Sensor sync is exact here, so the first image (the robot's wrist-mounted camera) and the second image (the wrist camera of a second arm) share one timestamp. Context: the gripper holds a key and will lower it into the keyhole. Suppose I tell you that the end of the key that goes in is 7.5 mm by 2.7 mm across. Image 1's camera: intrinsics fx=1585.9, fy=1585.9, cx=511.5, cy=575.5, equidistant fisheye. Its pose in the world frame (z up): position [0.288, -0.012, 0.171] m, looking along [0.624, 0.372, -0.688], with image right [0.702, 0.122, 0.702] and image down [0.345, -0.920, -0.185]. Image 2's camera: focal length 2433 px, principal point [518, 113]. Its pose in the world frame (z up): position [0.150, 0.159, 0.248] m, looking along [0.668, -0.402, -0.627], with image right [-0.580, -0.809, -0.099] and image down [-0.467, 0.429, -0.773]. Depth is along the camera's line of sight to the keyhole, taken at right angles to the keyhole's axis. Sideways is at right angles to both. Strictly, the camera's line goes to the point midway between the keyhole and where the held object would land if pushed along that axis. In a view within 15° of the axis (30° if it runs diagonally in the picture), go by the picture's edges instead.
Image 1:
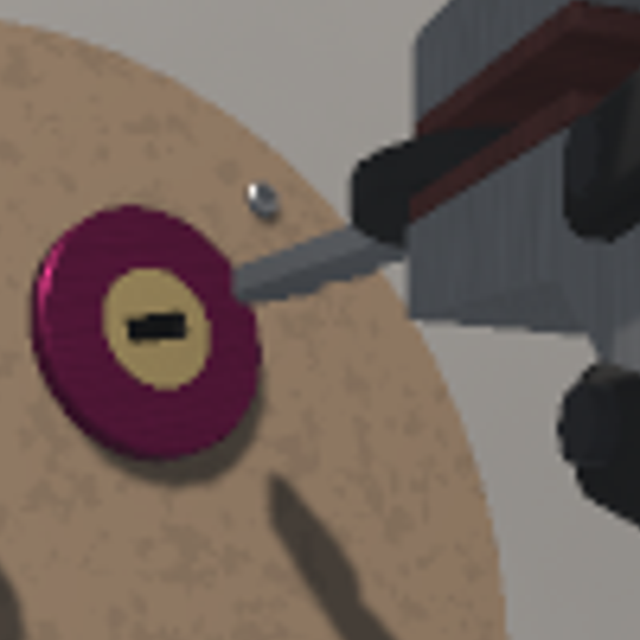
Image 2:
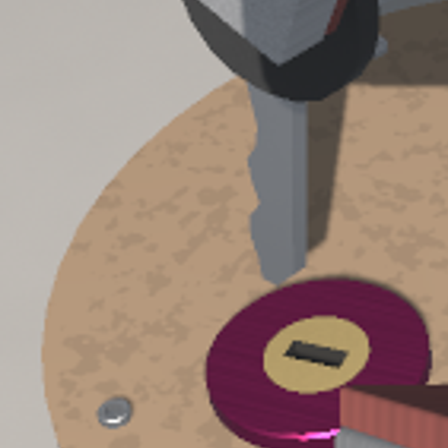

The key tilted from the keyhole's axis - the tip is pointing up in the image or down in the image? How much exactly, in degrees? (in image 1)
up, 5°

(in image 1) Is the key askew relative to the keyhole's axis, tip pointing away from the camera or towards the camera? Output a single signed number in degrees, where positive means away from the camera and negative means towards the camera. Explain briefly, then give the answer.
If it were straight, the key would be seen about 41° from end-on
It's seen about 34° from end-on
Its tail end leans 41 - 34 = 7° towards the camera, so its tip points away from the camera
Answer: 7

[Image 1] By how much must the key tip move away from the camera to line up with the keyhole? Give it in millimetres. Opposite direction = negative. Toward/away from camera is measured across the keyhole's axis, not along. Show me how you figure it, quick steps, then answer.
Image 1: tip at [248, 290], keyhole at [157, 327]
Image 2: tip at [276, 277], keyhole at [316, 354]
Let g be the gap along the axis, d the offset away from image 1's camera, and s the offset downward in image 1
s ≈ 1.3 mm
In image 1 it looks 10.1 mm out along the axis: 0.61 g + 0.79 d = 10.1
In image 2 it looks -2.8 mm across the axis (right is positive): -0.96 d + 0.28 s = -2.8
Solving: g = 12.3 mm, d = 3.3 mm
Answer: -3.3
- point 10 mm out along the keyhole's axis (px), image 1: [209, 298]
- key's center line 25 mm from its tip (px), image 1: [392, 241]
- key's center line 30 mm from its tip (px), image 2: [274, 77]
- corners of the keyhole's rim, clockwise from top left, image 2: [293, 339], [349, 352], [339, 368], [283, 356]
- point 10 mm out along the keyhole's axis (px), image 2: [304, 297]
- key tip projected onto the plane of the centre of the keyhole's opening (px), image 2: [292, 347]
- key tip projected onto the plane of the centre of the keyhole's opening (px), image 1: [183, 326]
